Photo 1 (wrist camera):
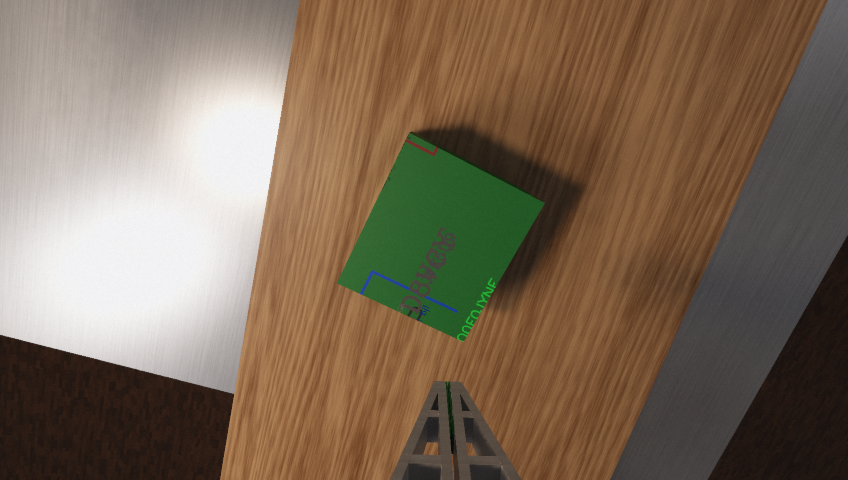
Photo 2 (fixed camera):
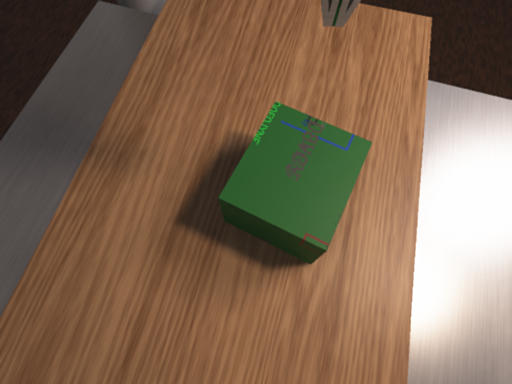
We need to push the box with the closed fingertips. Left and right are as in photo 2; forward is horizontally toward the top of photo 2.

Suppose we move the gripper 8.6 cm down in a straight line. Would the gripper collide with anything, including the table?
No.
